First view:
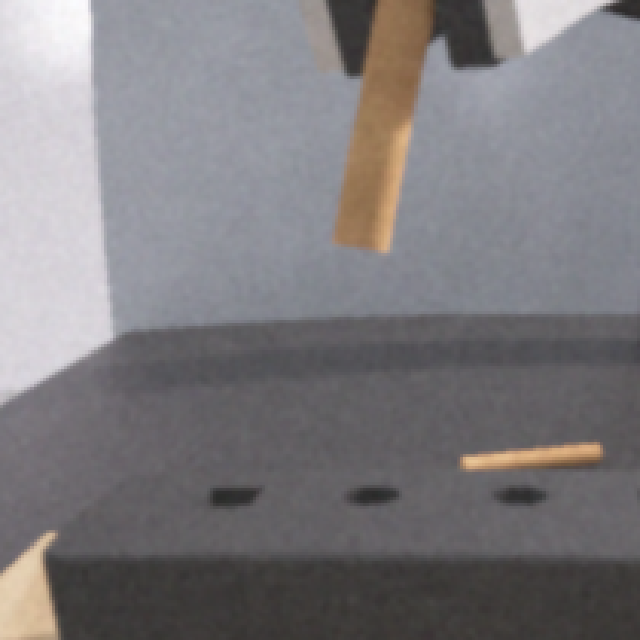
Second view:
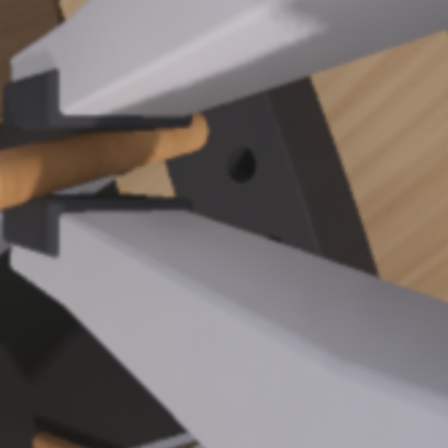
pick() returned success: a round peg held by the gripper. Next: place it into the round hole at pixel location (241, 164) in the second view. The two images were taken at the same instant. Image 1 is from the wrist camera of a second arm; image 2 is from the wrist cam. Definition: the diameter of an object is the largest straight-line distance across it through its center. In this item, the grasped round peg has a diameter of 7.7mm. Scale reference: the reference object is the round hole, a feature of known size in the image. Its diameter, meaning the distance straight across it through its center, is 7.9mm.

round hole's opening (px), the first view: [371, 495]
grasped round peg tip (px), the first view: [360, 247]
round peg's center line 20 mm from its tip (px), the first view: [386, 105]
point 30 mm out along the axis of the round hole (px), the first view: [360, 269]
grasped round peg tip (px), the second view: [189, 129]
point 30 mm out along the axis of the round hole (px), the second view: [153, 165]
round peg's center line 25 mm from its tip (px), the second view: [113, 149]
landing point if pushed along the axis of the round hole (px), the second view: [280, 133]
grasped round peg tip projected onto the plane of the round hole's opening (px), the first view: [370, 467]
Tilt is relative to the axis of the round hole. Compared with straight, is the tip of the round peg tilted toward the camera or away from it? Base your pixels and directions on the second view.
The tip is tilted 8.5° away from the camera.
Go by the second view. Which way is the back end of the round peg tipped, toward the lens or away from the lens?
Toward the lens
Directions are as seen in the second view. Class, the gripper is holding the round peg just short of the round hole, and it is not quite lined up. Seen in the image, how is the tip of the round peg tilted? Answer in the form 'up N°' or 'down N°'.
up 8.6°
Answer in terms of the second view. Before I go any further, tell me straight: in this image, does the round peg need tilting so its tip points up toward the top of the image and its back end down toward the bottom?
No
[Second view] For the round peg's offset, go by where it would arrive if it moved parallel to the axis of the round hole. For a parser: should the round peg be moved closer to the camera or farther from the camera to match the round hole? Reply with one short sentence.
It should be moved farther from the camera.
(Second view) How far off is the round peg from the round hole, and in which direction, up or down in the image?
6.7 mm up
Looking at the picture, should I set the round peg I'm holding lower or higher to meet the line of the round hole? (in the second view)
lower
